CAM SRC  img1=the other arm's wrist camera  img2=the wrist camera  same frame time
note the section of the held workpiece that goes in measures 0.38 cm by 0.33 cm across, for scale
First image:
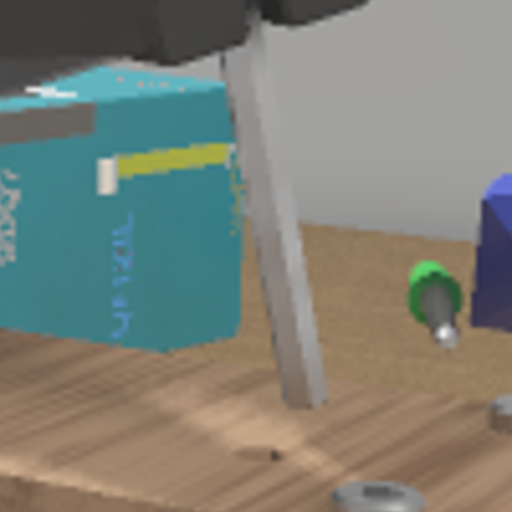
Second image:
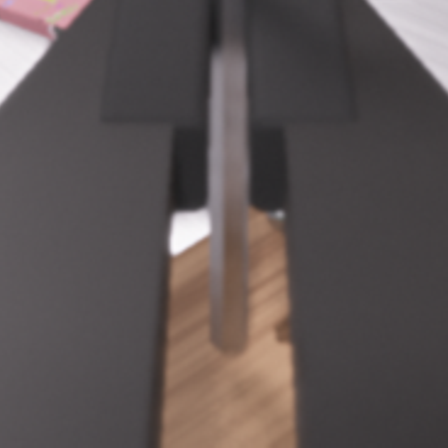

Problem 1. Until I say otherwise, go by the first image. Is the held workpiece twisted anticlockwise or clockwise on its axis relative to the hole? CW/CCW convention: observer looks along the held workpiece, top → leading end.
Clockwise
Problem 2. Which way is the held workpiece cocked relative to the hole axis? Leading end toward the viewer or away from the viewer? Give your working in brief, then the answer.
If it were straight, the held workpiece would be seen about 76° from end-on
It's seen about 69° from end-on
Its top leans 76 - 69 = 7° toward the viewer, so its leading end points away from the viewer
Final answer: Away
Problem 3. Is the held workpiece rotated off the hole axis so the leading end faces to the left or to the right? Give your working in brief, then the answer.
Leading end at (306, 403)
20 mm back along its center line: (263, 167)
If it were straight, that would be at (318, 157)
The difference has a component of 54.0 px to the left
At about 12.87 px/mm, that's 54.0 / 12.87 = 4.2 mm
Its top leans asin(4.2 / 20) = 12° that way, so its leading end points to the right
Final answer: Right
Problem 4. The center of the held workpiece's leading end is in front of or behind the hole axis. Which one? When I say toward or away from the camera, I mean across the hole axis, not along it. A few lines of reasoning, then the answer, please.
The first image: leading end at (306, 403), hole at (258, 452)
The second image: leading end at (228, 341), hole at (295, 328)
Let g be the gap along the axis, d the offset away from the first image's camera, and s the offset to the right in the first image
s ≈ 3.6 mm
In the first image it looks 4.2 mm out along the axis: 0.96 g + 0.27 d = 4.2
In the second image it looks 0.6 mm out along the axis: 0.77 g - 0.49 d + 0.41 s = 0.6
Solving: g = 2.7 mm, d = 6.0 mm
Final answer: Behind
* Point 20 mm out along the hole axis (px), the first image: (269, 202)
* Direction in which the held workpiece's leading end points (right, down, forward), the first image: [0.21, 0.92, 0.34]
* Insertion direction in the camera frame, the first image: [-0.01, 0.96, 0.26]
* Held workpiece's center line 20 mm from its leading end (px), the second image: (228, 164)
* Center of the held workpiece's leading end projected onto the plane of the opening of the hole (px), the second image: (235, 362)
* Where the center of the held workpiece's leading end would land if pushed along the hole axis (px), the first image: (304, 435)
